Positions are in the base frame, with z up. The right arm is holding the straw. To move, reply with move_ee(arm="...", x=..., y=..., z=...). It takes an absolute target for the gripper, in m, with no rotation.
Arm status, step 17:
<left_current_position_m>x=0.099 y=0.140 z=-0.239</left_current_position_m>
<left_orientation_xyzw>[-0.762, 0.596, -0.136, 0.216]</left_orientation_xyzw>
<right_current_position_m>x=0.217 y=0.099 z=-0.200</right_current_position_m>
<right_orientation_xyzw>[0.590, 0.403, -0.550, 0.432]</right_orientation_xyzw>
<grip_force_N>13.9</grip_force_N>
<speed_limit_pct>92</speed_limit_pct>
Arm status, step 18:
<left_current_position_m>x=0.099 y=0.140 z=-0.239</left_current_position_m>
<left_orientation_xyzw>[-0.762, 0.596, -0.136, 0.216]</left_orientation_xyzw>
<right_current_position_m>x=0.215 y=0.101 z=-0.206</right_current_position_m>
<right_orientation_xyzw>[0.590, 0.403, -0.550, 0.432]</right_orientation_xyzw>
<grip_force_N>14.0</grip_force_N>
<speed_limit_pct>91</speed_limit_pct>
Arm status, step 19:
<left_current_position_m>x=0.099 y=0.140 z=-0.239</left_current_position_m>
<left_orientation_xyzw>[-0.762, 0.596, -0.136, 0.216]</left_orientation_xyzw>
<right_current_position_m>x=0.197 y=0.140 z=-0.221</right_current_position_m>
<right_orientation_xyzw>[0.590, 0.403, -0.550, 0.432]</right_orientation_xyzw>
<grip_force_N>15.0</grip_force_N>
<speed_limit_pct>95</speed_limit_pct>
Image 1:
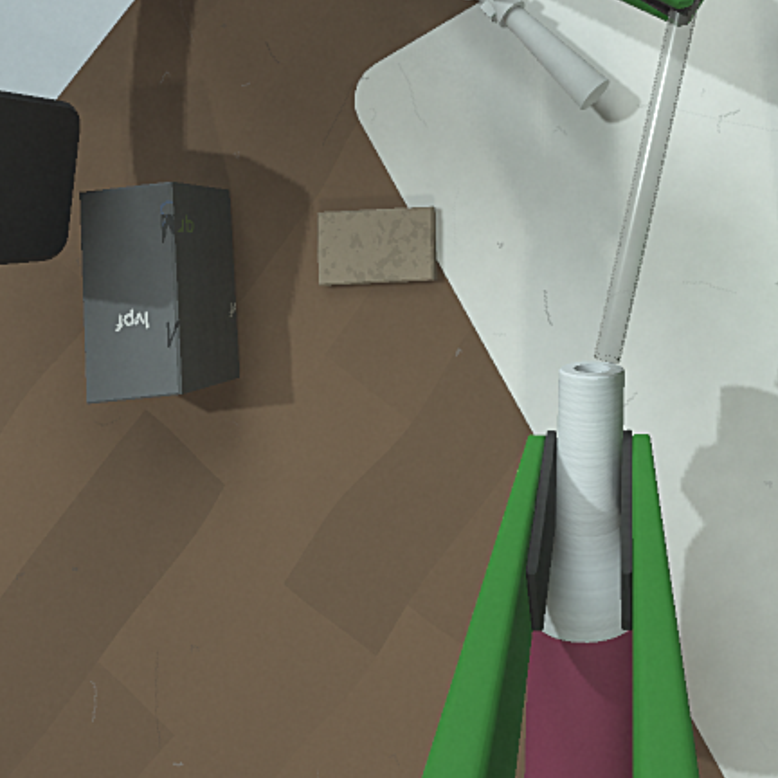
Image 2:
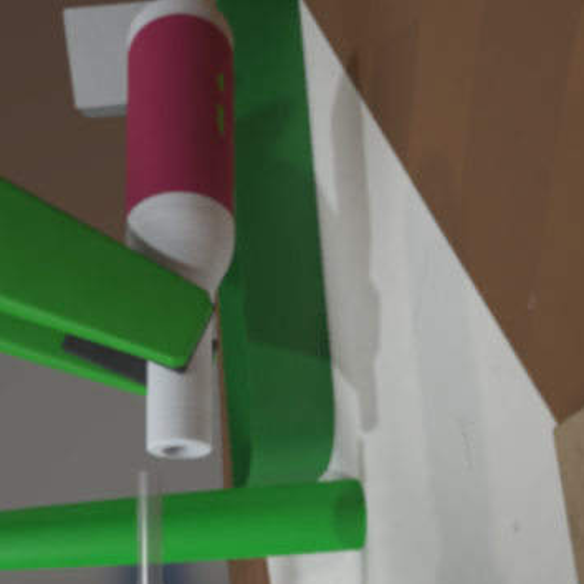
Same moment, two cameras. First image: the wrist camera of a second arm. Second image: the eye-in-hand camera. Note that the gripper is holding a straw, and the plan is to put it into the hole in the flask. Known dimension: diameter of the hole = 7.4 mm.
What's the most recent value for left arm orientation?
[-0.762, 0.596, -0.136, 0.216]
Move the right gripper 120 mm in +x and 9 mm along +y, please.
move_ee(arm="right", x=0.317, y=0.149, z=-0.221)
